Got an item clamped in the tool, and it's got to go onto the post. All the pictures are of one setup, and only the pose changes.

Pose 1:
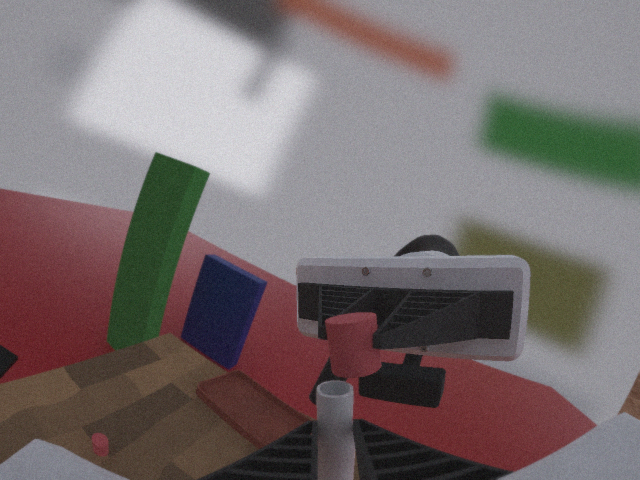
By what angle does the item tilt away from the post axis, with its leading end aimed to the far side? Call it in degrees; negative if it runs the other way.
-4

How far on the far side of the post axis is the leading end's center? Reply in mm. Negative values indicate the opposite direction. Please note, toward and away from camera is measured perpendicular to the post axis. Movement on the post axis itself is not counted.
11.9

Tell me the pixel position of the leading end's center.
(356, 368)

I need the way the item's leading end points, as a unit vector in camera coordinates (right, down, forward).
[0.13, 0.99, -0.10]

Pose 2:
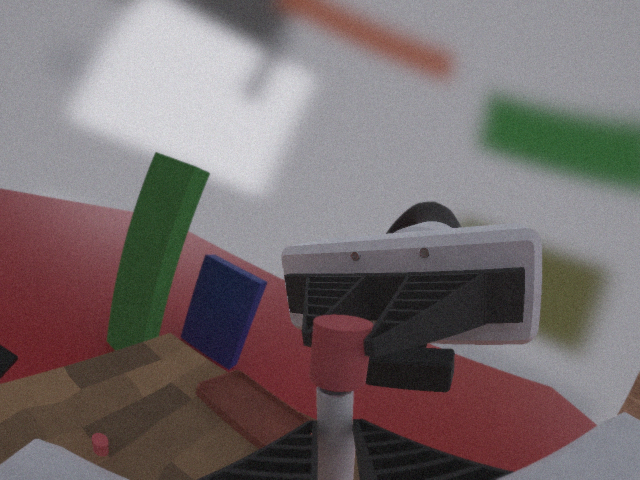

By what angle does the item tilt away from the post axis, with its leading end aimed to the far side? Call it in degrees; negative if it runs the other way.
0

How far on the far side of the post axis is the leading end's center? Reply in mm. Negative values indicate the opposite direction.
-1.4

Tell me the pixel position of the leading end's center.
(337, 378)

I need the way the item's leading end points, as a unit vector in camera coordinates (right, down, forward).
[-0.08, 1.00, -0.02]

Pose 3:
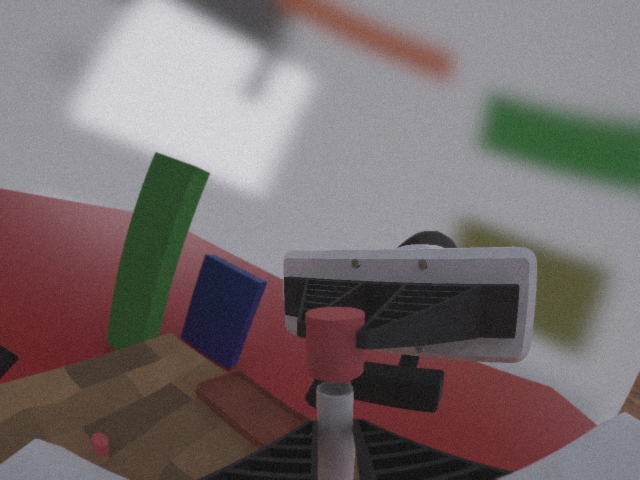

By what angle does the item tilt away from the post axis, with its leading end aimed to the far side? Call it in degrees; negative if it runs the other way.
0

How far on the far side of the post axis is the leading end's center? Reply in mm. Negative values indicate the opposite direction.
0.0

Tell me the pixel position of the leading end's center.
(335, 370)

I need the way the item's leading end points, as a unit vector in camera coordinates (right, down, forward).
[0.01, 1.00, -0.03]

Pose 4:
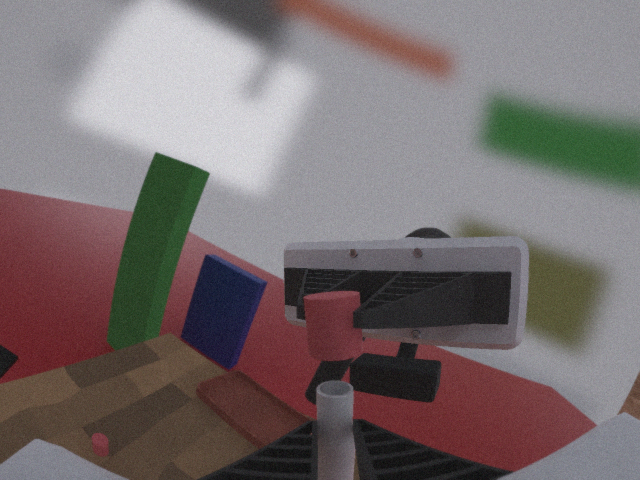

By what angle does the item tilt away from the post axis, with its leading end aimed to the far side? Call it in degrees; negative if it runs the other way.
-2

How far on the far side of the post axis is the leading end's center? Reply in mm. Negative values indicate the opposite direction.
4.8

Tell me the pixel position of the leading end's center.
(336, 351)

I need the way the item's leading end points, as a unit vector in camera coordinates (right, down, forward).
[0.08, 0.99, -0.07]

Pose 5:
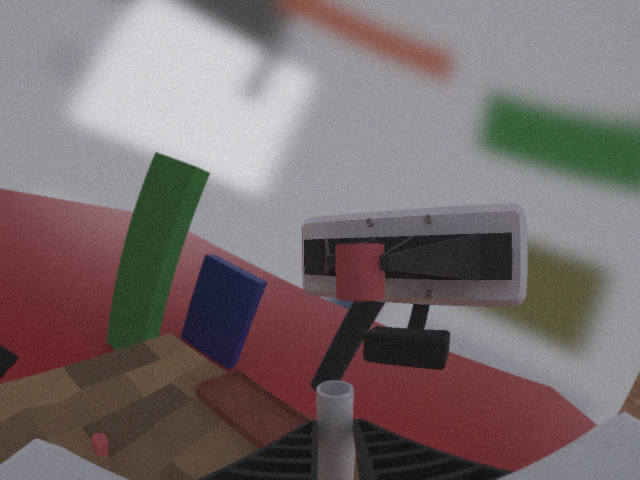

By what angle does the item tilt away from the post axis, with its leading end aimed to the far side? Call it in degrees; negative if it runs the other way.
-2

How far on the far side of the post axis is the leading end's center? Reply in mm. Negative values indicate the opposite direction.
18.8

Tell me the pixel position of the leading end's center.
(360, 297)

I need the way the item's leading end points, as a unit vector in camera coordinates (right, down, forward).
[0.01, 1.00, -0.06]

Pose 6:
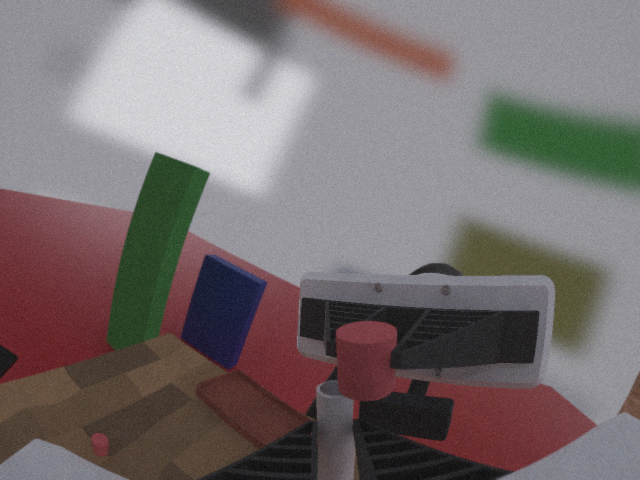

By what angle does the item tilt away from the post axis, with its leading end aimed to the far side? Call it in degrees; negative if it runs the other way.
4

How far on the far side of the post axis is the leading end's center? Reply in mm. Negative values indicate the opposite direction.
-2.0

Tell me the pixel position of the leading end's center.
(366, 385)

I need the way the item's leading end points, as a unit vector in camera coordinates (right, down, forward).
[0.05, 1.00, 0.04]
